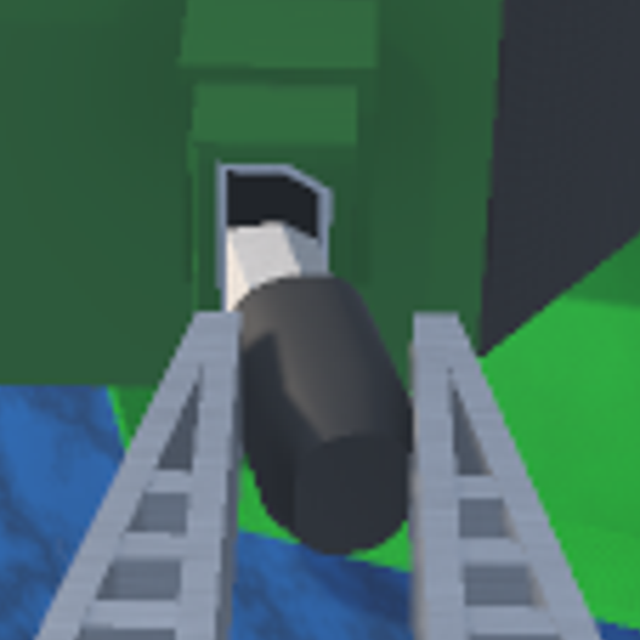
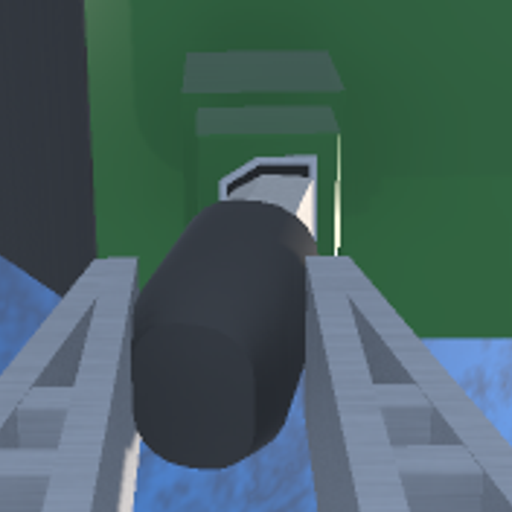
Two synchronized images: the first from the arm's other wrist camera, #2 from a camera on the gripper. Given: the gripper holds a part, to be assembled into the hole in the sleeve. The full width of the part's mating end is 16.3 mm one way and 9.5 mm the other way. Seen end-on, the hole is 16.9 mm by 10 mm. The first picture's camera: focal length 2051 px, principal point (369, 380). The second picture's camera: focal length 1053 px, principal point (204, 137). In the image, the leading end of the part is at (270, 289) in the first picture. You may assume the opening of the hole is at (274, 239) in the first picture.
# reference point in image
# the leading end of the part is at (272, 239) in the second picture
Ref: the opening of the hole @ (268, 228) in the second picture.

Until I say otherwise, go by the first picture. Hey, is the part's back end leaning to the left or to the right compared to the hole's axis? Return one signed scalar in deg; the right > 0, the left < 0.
14
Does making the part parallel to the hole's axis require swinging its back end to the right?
no
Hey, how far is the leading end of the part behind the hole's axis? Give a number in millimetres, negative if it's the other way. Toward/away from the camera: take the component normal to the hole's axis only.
2
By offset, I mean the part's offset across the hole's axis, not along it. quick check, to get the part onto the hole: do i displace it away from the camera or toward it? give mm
toward the camera, 2 mm
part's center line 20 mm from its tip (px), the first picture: (314, 399)
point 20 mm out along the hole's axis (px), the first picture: (267, 346)
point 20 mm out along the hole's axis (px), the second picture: (277, 300)
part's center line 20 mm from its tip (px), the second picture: (233, 317)
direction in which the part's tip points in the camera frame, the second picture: [0.25, -0.30, 0.92]
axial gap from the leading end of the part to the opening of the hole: 7 mm
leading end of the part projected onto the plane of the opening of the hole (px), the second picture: (269, 216)
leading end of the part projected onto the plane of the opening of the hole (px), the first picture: (273, 251)
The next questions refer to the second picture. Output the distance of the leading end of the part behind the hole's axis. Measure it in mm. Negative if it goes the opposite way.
-2
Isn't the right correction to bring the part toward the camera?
No
